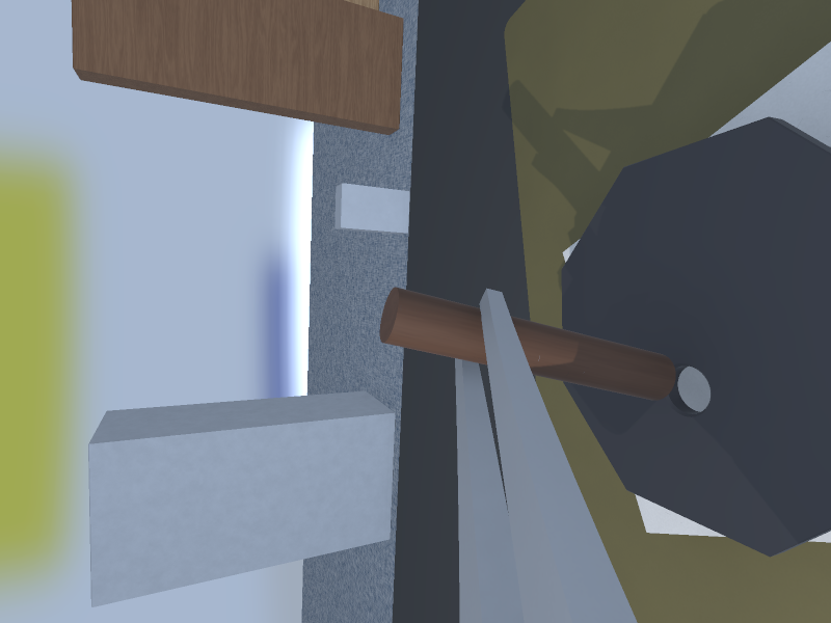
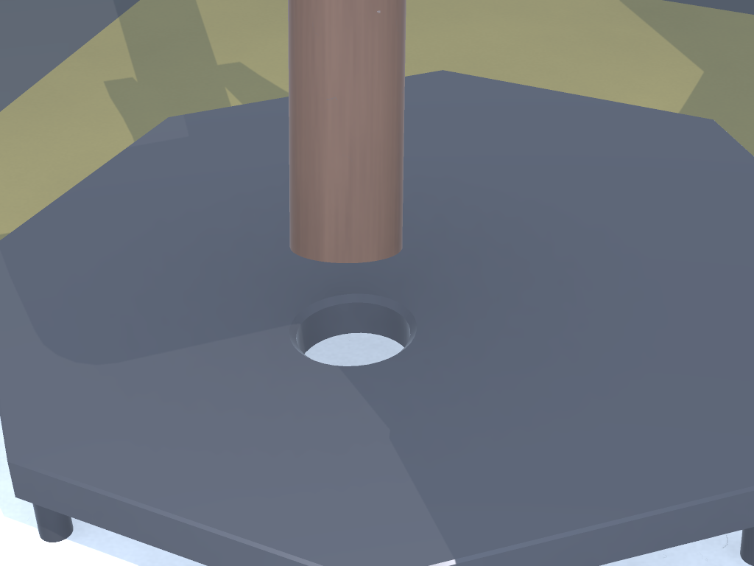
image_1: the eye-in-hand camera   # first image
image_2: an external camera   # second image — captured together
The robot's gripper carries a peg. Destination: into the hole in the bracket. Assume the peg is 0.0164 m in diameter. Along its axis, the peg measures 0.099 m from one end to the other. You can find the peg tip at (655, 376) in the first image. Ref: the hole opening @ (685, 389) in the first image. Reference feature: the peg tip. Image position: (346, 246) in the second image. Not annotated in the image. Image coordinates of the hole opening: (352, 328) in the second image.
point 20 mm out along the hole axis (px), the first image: (643, 395)
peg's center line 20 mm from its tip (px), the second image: (346, 111)
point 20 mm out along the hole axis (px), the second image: (345, 210)
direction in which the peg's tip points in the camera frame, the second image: [-0.01, 0.95, 0.31]
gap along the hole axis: 11 mm
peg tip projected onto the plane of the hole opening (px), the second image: (350, 306)
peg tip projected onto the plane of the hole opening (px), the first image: (677, 374)
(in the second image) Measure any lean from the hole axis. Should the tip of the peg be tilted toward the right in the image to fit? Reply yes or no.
yes
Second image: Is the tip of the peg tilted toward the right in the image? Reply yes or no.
no
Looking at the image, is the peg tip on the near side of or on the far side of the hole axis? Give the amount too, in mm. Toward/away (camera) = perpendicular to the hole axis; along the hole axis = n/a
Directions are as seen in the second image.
6 mm to the far side
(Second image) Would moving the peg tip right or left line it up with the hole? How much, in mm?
0 mm
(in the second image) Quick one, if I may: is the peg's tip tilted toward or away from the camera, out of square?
Toward
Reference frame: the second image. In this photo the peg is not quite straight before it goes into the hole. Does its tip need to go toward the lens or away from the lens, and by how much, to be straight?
Away from the lens, 14°
